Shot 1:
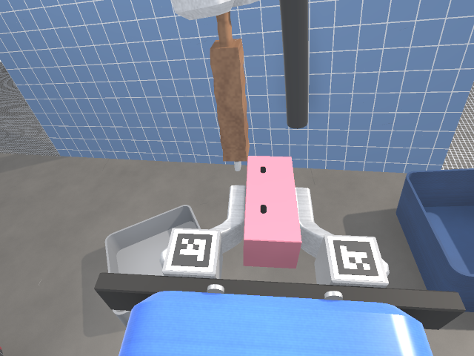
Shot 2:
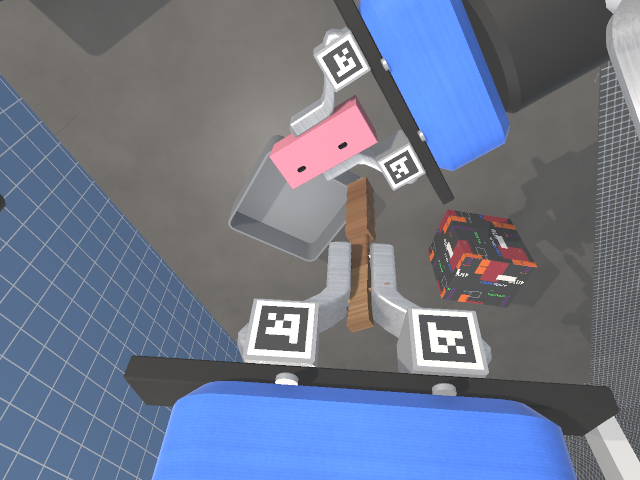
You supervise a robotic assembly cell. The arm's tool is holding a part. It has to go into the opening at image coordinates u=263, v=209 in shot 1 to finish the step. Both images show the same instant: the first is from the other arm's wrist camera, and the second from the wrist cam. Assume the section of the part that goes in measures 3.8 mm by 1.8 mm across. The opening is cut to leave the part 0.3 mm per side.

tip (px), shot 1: [238, 167]
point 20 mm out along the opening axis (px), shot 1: [266, 167]
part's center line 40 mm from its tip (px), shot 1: [224, 28]
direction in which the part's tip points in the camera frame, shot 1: [0.09, 0.80, 0.60]
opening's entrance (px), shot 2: [342, 145]
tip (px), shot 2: [360, 180]
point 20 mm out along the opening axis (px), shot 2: [342, 164]
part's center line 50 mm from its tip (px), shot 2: [360, 266]
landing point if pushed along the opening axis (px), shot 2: [358, 158]
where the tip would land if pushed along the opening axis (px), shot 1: [238, 214]

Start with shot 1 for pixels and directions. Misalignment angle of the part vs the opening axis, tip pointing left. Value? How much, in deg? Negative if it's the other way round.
-4

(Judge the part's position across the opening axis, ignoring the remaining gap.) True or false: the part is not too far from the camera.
True

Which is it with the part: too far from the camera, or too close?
Too close to the camera, 3 mm.

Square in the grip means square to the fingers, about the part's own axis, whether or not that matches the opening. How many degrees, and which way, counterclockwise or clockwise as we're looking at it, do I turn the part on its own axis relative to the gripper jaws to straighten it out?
30 degrees clockwise

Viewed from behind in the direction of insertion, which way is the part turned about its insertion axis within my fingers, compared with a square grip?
Anticlockwise

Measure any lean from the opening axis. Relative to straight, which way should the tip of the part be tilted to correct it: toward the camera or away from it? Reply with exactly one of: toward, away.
away

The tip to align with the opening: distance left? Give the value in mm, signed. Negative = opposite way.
-9
